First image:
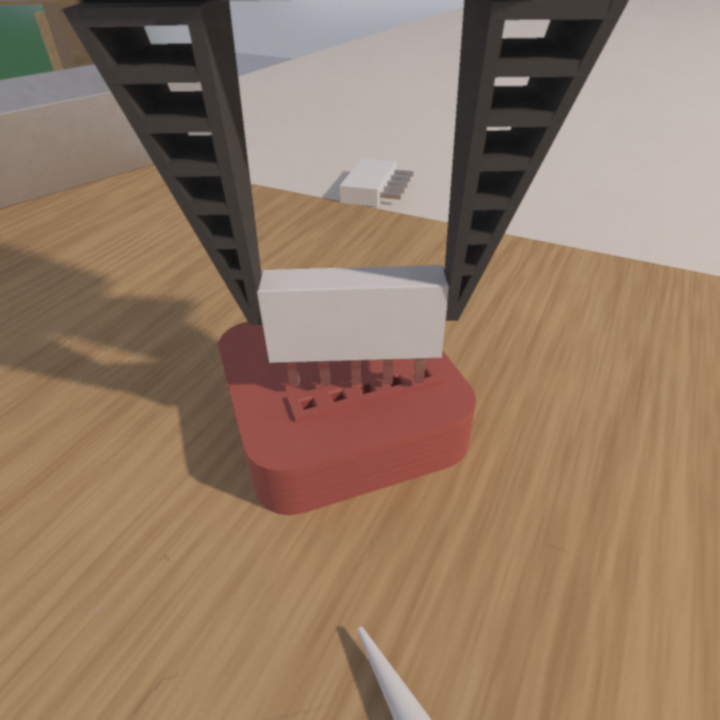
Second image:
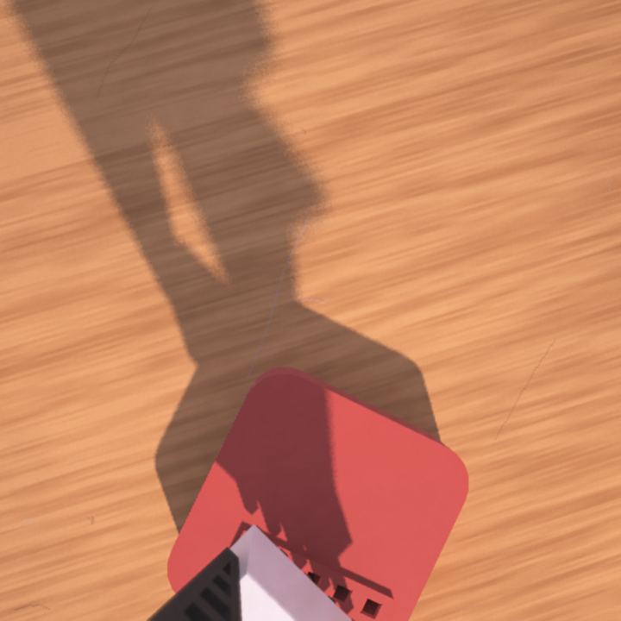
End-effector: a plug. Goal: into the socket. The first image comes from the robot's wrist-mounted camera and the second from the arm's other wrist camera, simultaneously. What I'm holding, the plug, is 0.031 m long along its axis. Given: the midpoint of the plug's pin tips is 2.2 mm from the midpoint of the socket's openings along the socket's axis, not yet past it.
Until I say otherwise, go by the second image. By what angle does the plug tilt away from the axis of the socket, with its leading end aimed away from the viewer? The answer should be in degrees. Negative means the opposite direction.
0
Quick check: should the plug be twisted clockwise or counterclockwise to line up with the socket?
counterclockwise
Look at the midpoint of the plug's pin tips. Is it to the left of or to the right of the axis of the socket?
Left
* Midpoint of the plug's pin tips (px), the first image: (356, 381)
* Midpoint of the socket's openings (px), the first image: (366, 387)
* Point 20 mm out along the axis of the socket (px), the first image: (366, 325)
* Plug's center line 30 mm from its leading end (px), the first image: (352, 281)
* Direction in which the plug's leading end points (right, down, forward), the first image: [0.02, 0.77, 0.64]
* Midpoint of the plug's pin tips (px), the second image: (304, 578)
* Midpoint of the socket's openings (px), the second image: (311, 581)
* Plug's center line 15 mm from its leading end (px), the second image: (307, 616)
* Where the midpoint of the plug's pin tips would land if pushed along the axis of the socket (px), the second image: (304, 574)
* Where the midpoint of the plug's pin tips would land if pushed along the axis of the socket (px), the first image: (356, 388)
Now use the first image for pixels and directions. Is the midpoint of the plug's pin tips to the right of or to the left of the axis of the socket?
Left
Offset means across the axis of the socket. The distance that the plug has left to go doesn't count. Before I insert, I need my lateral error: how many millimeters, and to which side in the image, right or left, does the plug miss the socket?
2.6 mm, left
